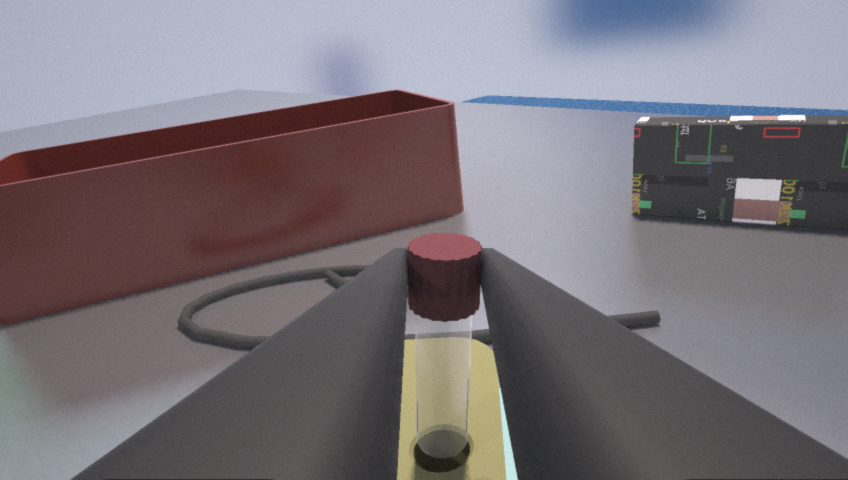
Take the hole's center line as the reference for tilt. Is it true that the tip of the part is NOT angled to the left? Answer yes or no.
no
